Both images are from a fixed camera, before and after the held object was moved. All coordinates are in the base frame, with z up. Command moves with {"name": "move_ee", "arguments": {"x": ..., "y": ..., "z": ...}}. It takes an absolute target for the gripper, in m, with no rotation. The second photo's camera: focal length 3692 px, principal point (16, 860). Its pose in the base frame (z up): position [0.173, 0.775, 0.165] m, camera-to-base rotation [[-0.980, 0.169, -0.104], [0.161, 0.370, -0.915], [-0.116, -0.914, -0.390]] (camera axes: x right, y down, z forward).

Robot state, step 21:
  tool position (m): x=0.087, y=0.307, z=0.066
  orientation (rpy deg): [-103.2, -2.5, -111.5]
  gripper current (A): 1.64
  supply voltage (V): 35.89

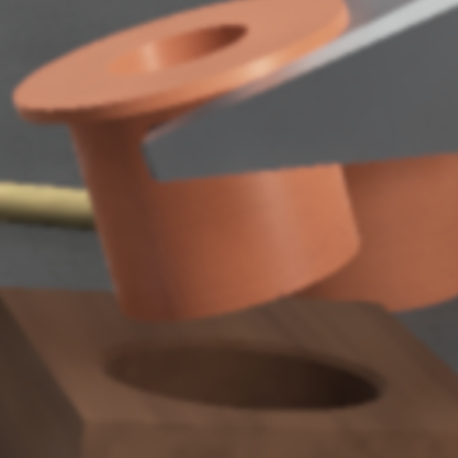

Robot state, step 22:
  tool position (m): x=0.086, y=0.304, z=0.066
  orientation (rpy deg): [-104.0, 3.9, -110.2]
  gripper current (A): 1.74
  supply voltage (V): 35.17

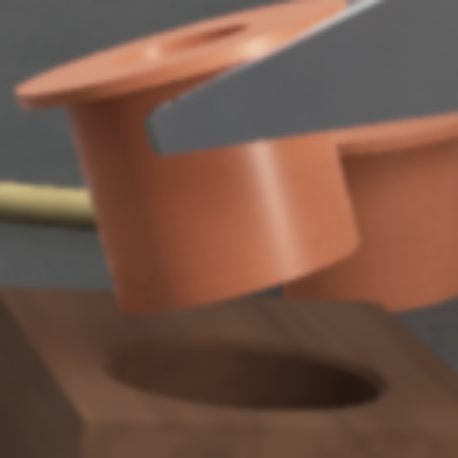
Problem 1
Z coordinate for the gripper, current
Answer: 0.066 m

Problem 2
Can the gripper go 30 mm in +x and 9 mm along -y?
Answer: {"name": "move_ee", "arguments": {"x": 0.116, "y": 0.295, "z": 0.066}}
